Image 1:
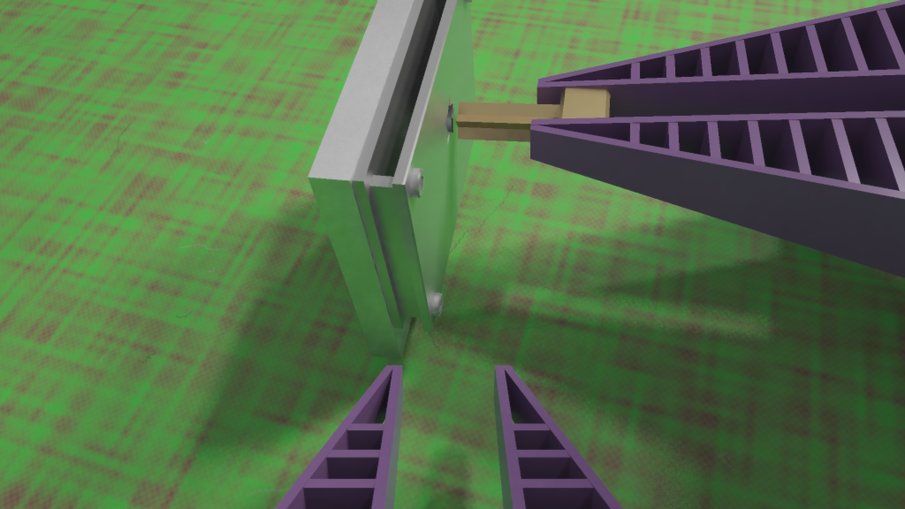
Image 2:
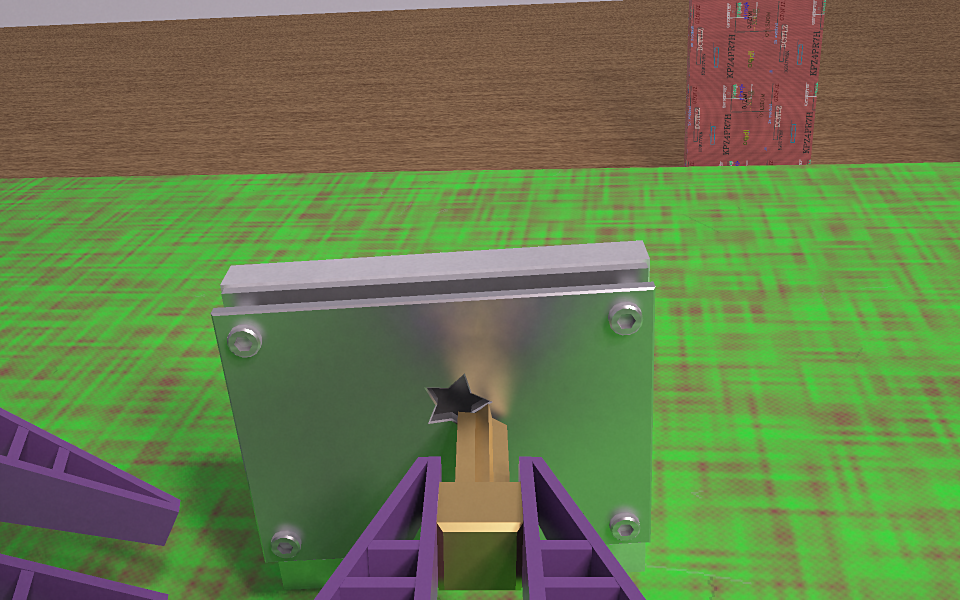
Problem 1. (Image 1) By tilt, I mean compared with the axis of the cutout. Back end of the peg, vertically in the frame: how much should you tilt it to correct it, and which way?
2°, down
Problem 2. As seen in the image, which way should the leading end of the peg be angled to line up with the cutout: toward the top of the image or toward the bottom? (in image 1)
top
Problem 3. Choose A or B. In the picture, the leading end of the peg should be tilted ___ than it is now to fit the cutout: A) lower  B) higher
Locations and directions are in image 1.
B
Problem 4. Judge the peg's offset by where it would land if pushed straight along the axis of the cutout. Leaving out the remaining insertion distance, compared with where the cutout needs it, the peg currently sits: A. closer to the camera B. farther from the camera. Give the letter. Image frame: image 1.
B
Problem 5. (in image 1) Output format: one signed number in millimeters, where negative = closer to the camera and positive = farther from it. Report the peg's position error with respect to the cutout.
6.0
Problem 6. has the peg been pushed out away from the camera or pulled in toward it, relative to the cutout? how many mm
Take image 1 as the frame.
pushed out away from the camera, 6.0 mm
